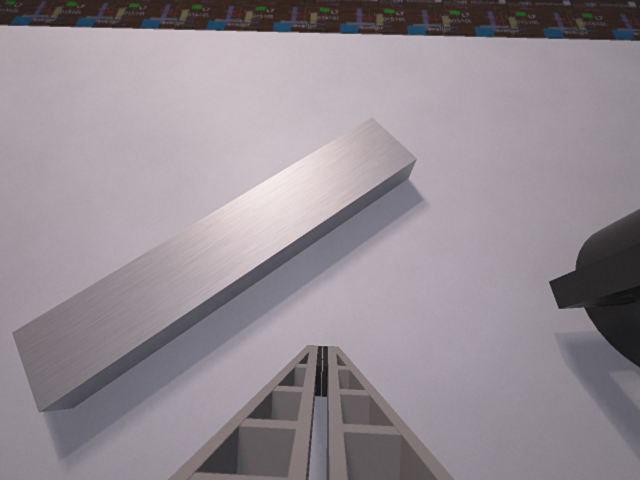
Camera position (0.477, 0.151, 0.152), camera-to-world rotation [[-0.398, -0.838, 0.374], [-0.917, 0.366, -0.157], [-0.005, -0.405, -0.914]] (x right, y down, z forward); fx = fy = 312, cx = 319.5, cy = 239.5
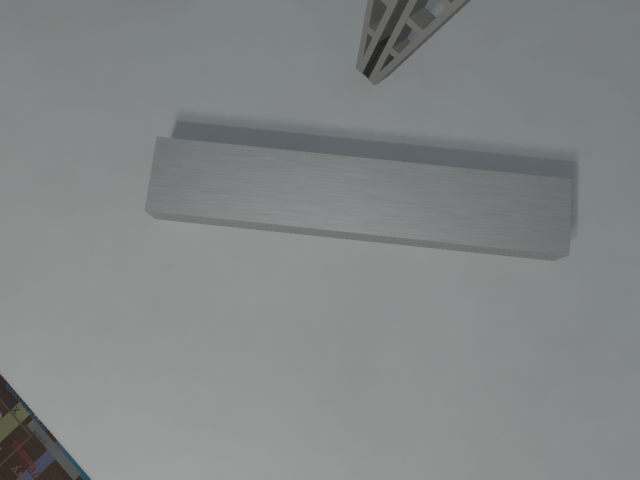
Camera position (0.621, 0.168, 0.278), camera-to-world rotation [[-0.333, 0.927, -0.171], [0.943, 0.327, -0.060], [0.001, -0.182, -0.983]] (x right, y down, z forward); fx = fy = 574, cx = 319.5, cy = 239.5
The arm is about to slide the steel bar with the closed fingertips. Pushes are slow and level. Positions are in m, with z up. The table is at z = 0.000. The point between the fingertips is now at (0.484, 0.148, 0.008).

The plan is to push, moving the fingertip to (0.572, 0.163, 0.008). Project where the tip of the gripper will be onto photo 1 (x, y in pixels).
(229, 208)

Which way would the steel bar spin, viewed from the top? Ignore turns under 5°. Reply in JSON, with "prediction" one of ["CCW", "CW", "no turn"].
{"prediction": "CCW"}
